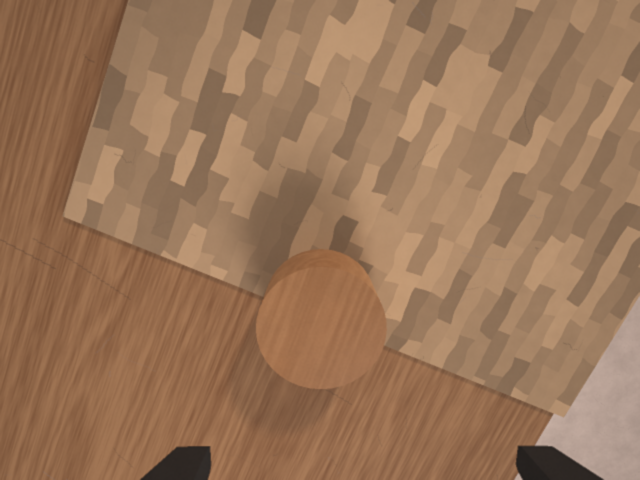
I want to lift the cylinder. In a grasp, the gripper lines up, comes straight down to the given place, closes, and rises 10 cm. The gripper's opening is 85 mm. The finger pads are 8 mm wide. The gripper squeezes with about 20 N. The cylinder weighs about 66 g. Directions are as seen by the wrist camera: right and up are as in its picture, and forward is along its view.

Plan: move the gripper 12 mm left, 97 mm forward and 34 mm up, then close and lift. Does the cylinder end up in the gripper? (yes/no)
yes

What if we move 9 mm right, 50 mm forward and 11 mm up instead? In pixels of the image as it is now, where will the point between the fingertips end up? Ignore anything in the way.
(373, 360)

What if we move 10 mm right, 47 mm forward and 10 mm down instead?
(376, 417)

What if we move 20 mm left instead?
(293, 455)

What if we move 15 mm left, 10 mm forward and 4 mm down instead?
(310, 451)

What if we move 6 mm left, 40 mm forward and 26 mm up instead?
(337, 330)

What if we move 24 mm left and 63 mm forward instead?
(292, 376)

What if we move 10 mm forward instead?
(360, 437)
